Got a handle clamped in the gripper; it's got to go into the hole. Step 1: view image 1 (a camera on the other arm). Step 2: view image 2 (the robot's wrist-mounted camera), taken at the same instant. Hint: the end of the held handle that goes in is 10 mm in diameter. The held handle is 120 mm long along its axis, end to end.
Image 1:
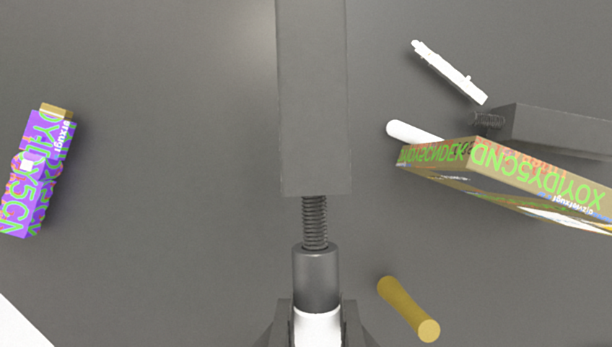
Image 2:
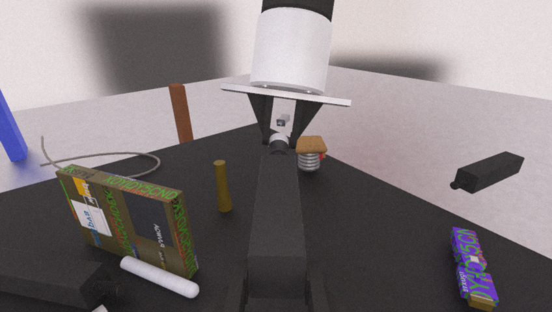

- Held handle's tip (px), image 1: (315, 245)
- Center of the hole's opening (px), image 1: (314, 246)
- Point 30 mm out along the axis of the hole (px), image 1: (312, 171)
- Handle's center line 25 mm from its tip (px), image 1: (313, 181)
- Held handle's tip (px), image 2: (278, 158)
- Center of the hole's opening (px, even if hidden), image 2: (278, 159)
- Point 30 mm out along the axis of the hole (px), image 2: (278, 177)
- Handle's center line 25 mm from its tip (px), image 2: (278, 172)
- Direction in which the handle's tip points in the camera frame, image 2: [0.01, -0.40, 0.91]
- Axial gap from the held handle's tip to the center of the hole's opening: 1.1 mm
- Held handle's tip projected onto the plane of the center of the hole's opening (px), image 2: (278, 157)
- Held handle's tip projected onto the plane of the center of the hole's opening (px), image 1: (315, 248)

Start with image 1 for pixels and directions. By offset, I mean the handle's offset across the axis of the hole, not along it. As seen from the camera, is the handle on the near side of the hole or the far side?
near

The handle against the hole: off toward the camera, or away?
toward the camera

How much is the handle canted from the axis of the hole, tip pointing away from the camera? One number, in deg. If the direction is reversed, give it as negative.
0
